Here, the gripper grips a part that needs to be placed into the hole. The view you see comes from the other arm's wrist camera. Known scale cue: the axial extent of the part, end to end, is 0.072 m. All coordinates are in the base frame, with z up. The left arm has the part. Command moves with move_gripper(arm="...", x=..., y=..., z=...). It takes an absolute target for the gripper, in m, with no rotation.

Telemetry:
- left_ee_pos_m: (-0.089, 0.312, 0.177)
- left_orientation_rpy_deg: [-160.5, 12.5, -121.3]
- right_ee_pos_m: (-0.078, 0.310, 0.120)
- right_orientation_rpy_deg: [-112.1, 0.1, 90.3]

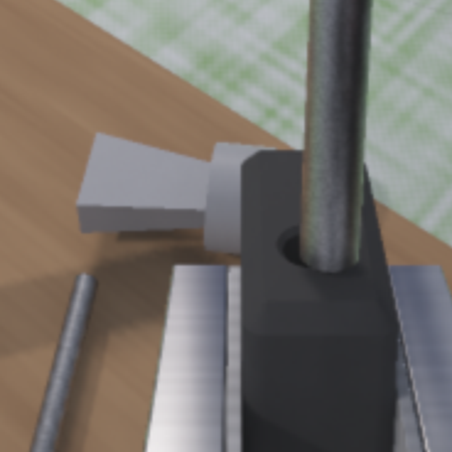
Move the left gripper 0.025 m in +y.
move_gripper(arm="left", x=-0.089, y=0.337, z=0.177)
